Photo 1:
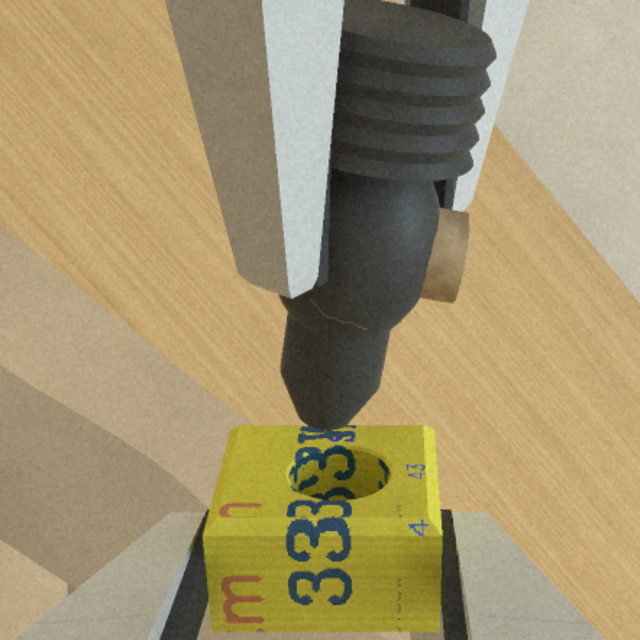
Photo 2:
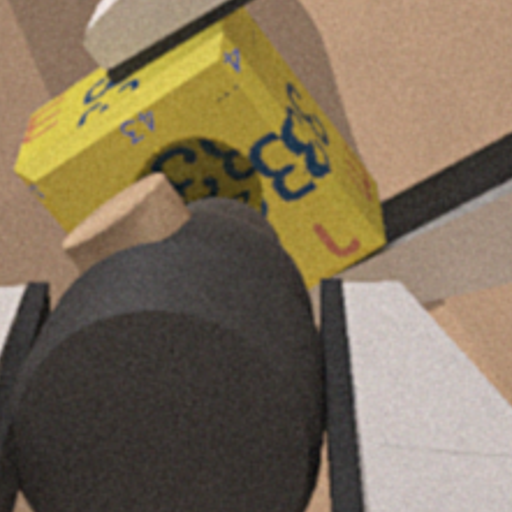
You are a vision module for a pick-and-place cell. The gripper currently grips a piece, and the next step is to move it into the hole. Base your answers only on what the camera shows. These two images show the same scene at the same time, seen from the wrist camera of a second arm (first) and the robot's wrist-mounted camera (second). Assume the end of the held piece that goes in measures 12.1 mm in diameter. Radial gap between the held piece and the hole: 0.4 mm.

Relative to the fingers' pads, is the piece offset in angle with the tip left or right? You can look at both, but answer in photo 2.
right

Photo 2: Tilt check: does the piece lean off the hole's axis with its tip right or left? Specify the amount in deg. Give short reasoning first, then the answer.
Tip at (225, 240)
30 mm back along its center line: (188, 360)
If it were straight, that would be at (217, 414)
The difference has a component of 33.0 px left
At about 12.6 px/mm, that's 33.0 / 12.6 = 2.6 mm
Its rear end leans asin(2.6 / 30) = 5° that way, so its tip points right
Answer: right, 5°

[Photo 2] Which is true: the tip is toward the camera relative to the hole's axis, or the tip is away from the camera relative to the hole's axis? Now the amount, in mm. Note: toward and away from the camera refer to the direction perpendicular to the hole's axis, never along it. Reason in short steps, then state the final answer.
Photo 2: tip at (225, 240), hole at (198, 197)
Photo 1: tip at (323, 416), hole at (339, 471)
Let g be the gap along the axis, d the offset away from photo 2's camera, and s the offset to the right in photo 2
s ≈ 2.8 mm
In photo 2 it looks 3.9 mm out along the axis: 0.44 g + 0.9 d - 0.02 s = 3.9
In photo 1 it looks 6.8 mm out along the axis: 0.85 g + 0.35 d - 0.39 s = 6.8
Solving: g = 9.4 mm, d = -0.2 mm
Answer: toward, 0.2 mm

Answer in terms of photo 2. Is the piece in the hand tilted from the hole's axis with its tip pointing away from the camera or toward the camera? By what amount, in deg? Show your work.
Tip at (225, 240)
30 mm back along its center line: (188, 360)
If it were straight, that would be at (217, 414)
The difference has a component of 48.6 px toward the camera
At about 10.75 px/mm, that's 48.6 / 10.75 = 4.5 mm
Its rear end leans asin(4.5 / 30) = 9° that way, so its tip points away from the camera
Answer: away, 9°
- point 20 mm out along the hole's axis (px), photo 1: (336, 326)
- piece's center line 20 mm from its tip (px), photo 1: (349, 263)
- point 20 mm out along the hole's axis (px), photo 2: (191, 295)
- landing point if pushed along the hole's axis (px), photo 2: (227, 198)
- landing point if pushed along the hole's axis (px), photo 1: (325, 481)

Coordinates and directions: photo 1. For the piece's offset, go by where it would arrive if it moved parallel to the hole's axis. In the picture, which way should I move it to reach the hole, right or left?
right

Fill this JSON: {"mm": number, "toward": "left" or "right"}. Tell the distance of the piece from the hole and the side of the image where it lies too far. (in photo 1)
{"mm": 1.8, "toward": "left"}

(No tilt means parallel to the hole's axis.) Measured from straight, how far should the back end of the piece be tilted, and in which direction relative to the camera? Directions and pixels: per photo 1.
2°, away from the camera

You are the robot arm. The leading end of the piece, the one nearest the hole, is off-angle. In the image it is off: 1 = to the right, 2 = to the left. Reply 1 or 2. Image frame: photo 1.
2
